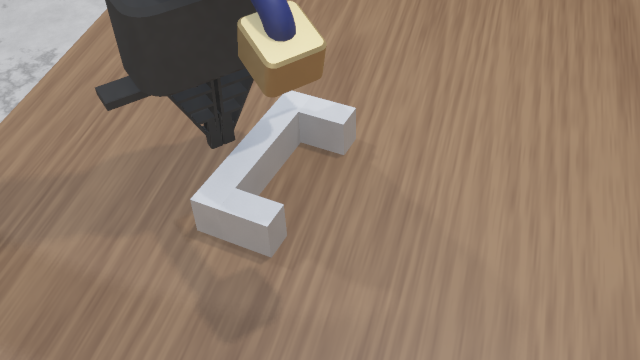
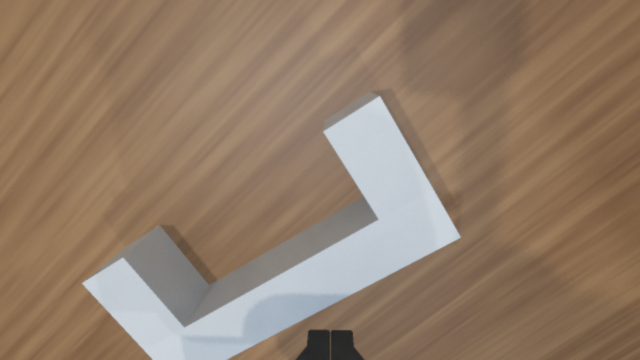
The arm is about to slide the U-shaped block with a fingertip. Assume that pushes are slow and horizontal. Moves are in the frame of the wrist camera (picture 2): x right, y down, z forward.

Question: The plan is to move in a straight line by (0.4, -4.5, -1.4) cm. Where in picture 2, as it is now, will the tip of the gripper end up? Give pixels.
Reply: (343, 227)

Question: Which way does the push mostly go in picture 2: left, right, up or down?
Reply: up

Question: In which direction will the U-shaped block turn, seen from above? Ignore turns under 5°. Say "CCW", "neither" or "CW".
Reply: CCW

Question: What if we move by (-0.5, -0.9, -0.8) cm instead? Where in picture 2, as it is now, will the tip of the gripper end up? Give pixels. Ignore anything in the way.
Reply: (316, 324)

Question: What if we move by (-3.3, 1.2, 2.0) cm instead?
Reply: (255, 343)
